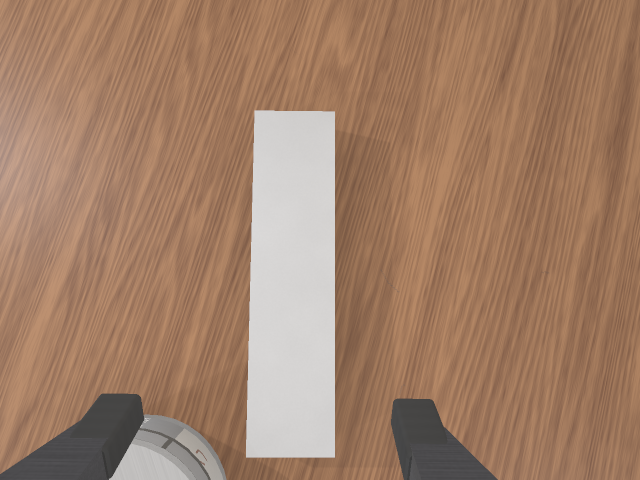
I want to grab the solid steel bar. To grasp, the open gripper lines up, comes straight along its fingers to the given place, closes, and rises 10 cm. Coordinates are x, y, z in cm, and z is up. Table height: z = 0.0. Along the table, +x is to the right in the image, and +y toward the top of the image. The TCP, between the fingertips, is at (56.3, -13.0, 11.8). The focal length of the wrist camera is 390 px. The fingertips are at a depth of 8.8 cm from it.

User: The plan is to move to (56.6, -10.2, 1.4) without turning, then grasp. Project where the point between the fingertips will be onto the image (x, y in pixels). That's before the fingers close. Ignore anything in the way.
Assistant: (298, 283)

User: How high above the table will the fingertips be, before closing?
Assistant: 1.4 cm

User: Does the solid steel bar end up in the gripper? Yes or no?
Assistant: Yes

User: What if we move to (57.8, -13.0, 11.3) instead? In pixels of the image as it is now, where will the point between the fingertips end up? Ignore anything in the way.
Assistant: (332, 402)

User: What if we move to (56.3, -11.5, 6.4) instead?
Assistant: (286, 321)

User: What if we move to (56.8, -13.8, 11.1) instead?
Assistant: (288, 435)

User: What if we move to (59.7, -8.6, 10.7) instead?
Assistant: (401, 223)
